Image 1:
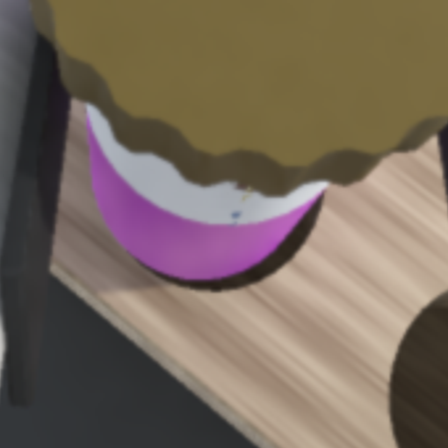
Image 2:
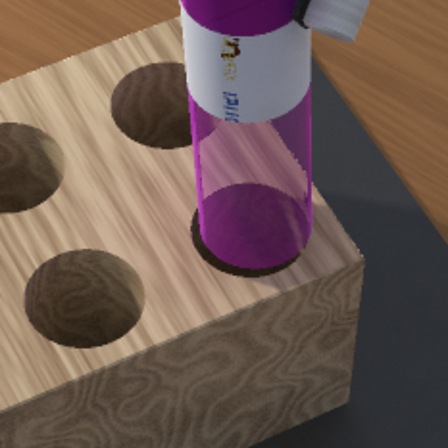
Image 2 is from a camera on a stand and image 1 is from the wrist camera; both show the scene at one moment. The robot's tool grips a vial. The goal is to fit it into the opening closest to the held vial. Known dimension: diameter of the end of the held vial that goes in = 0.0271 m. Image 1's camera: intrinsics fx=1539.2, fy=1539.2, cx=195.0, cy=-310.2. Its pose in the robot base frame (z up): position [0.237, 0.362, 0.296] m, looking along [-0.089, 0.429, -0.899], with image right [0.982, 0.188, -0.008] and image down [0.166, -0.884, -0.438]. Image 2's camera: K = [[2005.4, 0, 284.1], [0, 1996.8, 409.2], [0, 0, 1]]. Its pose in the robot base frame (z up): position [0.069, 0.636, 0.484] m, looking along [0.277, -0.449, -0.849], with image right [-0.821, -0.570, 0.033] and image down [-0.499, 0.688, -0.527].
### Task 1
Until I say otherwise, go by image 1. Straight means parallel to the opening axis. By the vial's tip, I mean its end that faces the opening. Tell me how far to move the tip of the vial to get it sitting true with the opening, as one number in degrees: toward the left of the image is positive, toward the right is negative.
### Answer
-3°
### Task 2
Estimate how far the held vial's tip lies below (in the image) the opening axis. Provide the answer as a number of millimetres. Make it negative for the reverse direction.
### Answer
-0.3
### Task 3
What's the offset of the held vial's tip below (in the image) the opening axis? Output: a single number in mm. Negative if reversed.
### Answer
-0.3
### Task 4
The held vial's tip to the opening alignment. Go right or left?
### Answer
Right
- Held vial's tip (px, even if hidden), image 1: (199, 165)
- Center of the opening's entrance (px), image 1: (212, 170)
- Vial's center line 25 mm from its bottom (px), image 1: (210, 128)
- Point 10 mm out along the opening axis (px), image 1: (212, 157)
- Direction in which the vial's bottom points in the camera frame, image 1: [-0.05, 0.44, 0.90]
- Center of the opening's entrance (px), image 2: (249, 229)
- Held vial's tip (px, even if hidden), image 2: (256, 226)
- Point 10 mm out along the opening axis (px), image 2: (250, 204)
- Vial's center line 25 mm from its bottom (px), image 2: (252, 159)
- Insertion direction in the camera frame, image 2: [-0.03, 0.53, 0.85]
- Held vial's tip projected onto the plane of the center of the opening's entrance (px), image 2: (255, 232)
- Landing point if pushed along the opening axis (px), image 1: (199, 168)
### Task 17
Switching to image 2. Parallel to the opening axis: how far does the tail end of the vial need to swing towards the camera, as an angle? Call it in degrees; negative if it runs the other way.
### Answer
1
